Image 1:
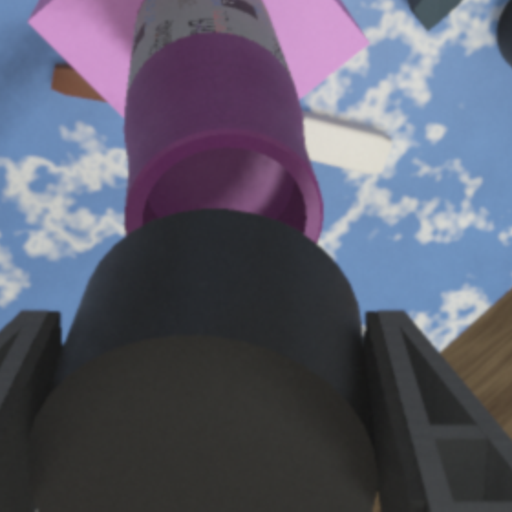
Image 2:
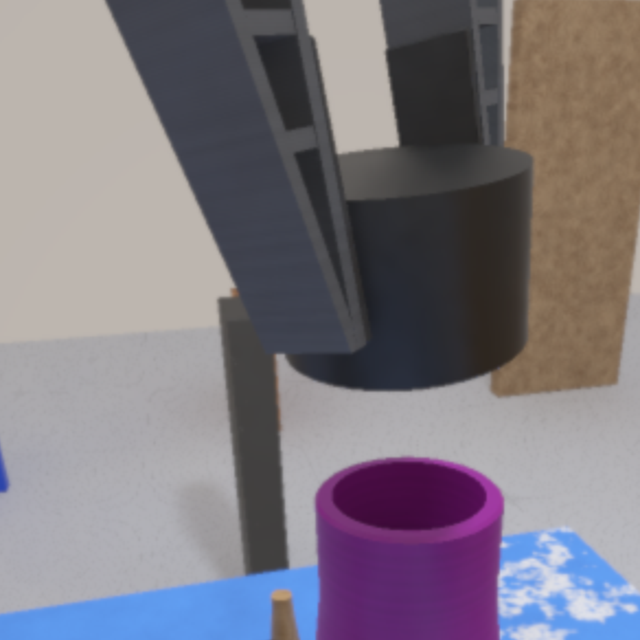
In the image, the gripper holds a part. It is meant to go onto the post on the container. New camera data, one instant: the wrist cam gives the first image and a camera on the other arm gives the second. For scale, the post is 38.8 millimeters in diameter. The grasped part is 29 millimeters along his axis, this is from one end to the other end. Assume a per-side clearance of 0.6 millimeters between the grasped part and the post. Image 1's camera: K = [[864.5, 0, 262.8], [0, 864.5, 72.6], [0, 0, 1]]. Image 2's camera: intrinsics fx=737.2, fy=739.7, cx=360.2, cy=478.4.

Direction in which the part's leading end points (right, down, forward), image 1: [0.04, -0.36, 0.93]
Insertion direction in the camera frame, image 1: [-0.10, -0.35, 0.93]
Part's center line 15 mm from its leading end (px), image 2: [399, 257]
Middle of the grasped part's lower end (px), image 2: [404, 339]
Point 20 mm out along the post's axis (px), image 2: [409, 400]
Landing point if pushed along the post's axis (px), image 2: [403, 498]
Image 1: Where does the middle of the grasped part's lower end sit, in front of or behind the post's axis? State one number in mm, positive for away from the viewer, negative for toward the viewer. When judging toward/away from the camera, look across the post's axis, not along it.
0.1
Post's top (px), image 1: [225, 222]
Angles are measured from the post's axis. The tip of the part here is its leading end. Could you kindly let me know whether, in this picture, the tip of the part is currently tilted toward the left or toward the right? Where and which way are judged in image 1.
The tip is tilted toward the right.
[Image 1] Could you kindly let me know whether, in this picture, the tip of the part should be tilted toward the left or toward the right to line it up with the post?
The tip should be tilted toward the left.
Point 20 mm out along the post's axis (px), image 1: [232, 282]
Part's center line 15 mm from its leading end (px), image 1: [211, 398]
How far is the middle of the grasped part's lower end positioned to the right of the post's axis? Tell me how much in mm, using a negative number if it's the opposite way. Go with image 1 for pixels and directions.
-2.7
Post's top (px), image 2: [408, 492]
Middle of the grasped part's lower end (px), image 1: [220, 330]
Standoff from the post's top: 32.6 mm
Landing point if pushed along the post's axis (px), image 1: [211, 223]
